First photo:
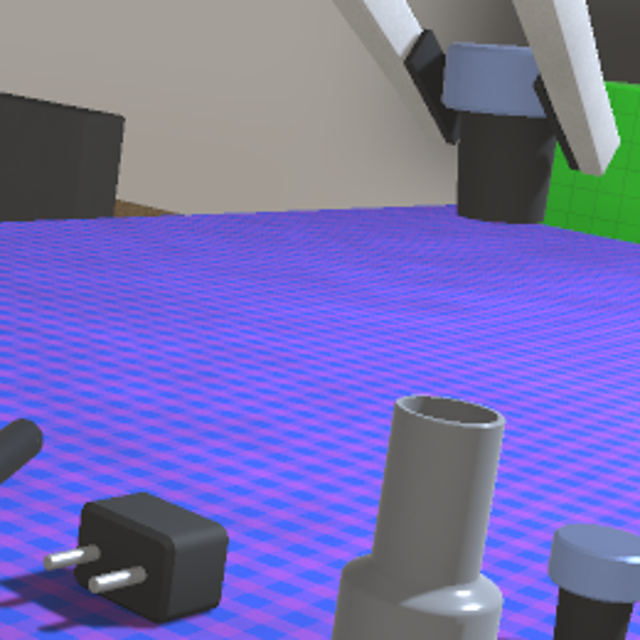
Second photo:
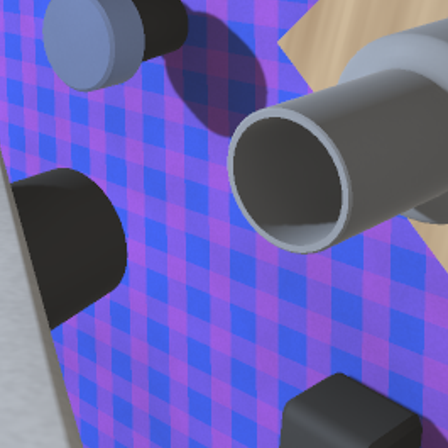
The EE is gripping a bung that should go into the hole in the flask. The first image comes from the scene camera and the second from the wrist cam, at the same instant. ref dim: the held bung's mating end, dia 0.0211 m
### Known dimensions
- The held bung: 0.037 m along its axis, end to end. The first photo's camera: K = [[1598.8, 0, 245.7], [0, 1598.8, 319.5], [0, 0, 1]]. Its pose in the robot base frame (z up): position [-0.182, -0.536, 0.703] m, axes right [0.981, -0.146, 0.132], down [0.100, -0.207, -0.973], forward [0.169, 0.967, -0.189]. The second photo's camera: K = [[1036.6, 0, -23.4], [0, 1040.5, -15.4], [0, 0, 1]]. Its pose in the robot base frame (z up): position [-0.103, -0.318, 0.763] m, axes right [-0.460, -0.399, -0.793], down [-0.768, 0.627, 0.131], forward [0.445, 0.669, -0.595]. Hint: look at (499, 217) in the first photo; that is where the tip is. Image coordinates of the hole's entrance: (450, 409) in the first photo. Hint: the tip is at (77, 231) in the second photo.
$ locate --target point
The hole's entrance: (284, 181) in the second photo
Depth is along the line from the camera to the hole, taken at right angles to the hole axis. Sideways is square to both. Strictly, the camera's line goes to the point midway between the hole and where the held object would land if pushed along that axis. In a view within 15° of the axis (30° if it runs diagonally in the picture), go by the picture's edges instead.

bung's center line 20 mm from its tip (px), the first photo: (508, 125)
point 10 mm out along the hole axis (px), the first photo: (457, 366)
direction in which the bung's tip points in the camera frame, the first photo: [-0.06, 0.98, 0.20]
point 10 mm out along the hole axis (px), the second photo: (246, 196)
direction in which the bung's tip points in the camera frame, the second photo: [0.76, -0.18, 0.63]
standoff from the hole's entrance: 44 mm
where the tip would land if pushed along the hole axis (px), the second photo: (267, 161)
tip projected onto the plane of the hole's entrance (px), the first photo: (468, 410)

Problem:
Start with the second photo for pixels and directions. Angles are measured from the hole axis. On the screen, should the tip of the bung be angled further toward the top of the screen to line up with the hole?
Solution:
No

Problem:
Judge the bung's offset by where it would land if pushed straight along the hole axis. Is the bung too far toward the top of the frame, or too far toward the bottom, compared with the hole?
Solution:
Too far toward the top

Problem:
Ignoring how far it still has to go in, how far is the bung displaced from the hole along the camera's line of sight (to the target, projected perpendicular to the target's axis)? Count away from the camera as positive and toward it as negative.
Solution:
+2 mm

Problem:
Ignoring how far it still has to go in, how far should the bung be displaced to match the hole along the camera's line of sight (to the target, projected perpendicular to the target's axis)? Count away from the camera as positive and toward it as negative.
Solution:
-2 mm

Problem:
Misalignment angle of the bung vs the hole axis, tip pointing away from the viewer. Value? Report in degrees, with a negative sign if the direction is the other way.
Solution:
1
